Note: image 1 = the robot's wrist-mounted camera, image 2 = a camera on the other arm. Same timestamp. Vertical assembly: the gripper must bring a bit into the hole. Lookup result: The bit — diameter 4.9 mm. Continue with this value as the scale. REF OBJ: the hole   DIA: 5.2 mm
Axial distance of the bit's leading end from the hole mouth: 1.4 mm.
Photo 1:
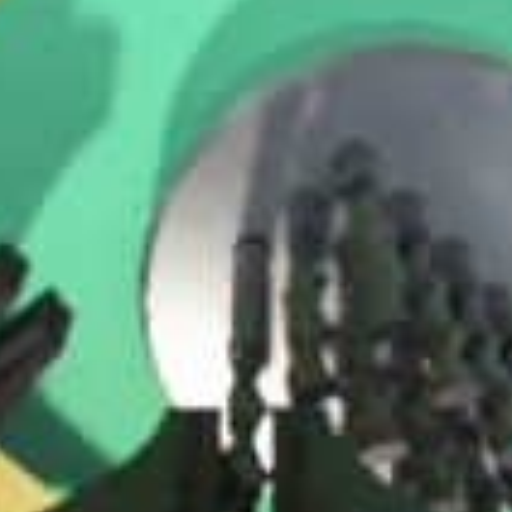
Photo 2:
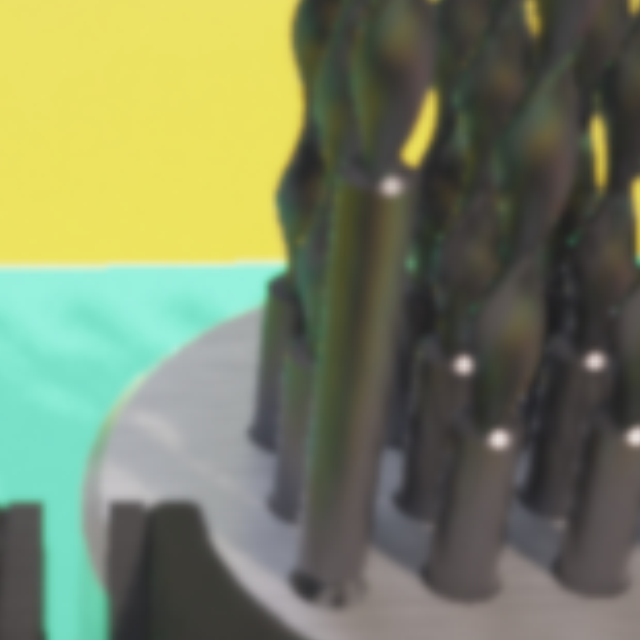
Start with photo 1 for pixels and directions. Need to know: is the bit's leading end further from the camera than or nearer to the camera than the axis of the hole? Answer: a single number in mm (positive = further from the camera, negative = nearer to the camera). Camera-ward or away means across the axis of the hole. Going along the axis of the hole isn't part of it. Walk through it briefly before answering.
Photo 1: leading end at [252, 257], hole at [252, 253]
Photo 2: leading end at [330, 566], hole at [328, 583]
Let g be the gap along the axis, d the offset away from photo 1's camera, and s the offset to the right in photo 1
s ≈ 0.0 mm
In photo 1 it looks 0.5 mm out along the axis: 0.38 g + 0.92 d = 0.5
In photo 2 it looks 1.1 mm out along the axis: 0.8 g - 0.32 d + 0.51 s = 1.1
Solving: g = 1.4 mm, d = 0.0 mm
So: 0.0

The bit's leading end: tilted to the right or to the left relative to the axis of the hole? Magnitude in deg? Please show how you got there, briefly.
Leading end at [252, 257]
50 mm back along its center line: [246, 462]
If it were straight, that would be at [245, 464]
The difference has a component of 1.5 px to the right
At about 10.78 px/mm, that's 1.5 / 10.78 = 0.1 mm
Its tail end leans asin(0.1 / 50) = 0° that way
So: 0°

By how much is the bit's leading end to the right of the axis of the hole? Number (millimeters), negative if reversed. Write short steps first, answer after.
Leading end at [252, 257], hole at [252, 253]
Gap along the axis ≈ 1.4 mm
Pushed straight in, it lands at [252, 253]
Its miss has a component of 0.0 px to the left
Scale that way ≈ 7.61 px/mm
Offset = 0.0 / 7.61 = 0.0 mm
So: 0.0

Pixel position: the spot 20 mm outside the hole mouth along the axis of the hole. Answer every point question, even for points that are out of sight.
[250, 318]

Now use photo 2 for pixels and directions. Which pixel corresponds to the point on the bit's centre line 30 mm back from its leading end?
[381, 159]

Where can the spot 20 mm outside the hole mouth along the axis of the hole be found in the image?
[361, 329]

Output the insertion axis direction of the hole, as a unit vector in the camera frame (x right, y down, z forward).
[-0.04, 0.80, 0.60]

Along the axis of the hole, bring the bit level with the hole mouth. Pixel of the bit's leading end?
[328, 583]

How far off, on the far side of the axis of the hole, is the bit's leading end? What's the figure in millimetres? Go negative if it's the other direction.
0.0

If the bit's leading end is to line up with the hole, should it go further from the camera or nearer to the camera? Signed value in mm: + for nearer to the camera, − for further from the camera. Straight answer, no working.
0.0
